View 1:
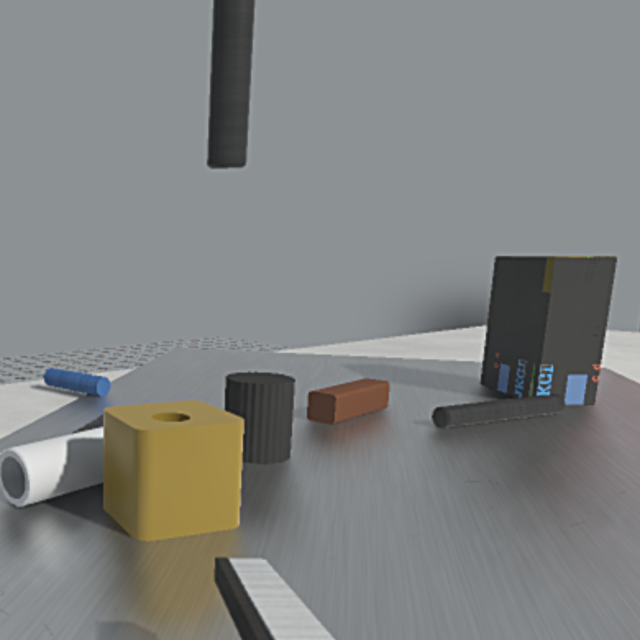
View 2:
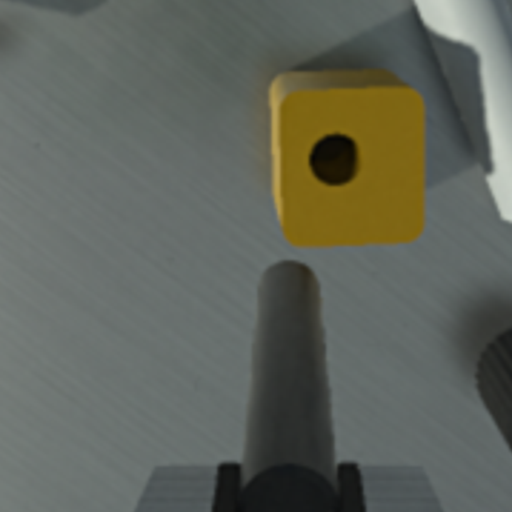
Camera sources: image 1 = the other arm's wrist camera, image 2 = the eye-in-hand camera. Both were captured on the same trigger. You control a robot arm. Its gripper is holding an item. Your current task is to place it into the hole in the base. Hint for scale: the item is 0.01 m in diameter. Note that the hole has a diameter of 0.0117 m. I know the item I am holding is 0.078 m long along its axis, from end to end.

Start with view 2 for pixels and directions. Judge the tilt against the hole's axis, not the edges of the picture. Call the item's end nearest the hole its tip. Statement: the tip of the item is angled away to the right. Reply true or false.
true
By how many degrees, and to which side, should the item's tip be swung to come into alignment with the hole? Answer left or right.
4 degrees, left
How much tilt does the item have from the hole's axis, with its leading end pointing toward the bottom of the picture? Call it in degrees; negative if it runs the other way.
2
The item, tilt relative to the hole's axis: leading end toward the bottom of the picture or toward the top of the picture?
down
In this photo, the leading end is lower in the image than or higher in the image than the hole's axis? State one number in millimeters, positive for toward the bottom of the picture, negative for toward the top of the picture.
7.2
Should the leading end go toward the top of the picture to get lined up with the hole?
yes
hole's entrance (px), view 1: [170, 417]
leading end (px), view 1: [226, 167]
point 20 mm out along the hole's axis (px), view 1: [172, 350]
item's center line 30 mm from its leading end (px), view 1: [232, 39]
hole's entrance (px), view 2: [335, 159]
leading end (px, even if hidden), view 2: [288, 289]
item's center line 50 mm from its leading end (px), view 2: [288, 405]
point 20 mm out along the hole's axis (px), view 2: [346, 179]
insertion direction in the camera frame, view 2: [-0.07, -0.20, 0.98]
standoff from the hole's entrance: 69.2 mm
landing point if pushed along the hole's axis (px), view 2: [267, 193]
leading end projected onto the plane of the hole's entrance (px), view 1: [216, 427]
